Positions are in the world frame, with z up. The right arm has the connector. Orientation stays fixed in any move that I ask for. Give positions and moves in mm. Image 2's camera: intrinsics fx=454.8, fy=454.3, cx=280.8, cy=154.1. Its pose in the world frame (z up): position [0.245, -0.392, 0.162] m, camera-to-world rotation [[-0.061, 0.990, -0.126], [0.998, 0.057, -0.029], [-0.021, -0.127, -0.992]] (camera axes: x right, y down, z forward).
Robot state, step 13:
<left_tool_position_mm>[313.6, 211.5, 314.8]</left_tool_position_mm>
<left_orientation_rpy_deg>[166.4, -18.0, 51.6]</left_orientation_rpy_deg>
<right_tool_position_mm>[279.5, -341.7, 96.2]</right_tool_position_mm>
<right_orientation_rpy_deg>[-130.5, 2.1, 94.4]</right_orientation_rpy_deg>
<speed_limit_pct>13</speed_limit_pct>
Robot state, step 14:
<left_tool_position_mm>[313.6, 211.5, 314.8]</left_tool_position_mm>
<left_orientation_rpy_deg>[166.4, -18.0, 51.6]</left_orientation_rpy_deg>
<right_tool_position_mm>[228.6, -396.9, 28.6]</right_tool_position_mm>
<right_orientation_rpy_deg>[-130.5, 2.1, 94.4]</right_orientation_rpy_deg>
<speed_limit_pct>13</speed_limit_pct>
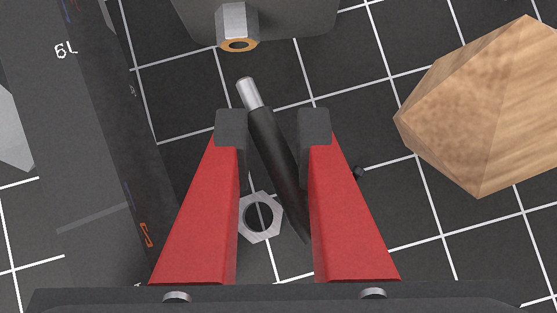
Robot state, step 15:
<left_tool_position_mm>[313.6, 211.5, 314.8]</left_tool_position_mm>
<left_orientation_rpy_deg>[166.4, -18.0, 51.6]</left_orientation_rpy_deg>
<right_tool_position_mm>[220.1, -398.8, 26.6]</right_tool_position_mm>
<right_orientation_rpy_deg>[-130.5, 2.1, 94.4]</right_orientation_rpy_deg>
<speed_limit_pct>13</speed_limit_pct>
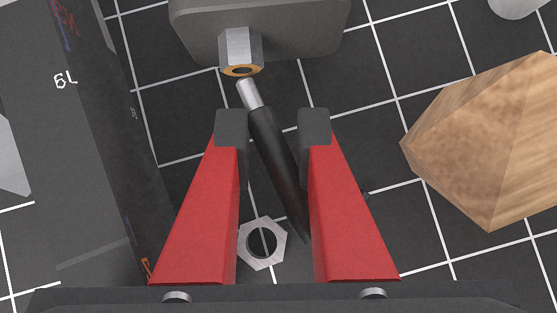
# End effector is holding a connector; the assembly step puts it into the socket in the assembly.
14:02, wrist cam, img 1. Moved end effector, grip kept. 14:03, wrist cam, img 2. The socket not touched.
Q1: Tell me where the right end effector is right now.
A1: [220.1, -398.8, 26.6]
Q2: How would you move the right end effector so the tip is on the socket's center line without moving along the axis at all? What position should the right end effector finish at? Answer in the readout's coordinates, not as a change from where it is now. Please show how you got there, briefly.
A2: Now at [220.1, -398.8, 26.6]
Move by [0.0, 0.0, -0.1]
x: 220.1 + 0.0 = 220.1
y: -398.8 + 0.0 = -398.8
z: 26.6 - 0.1 = 26.5
Final answer: [220.1, -398.8, 26.5]
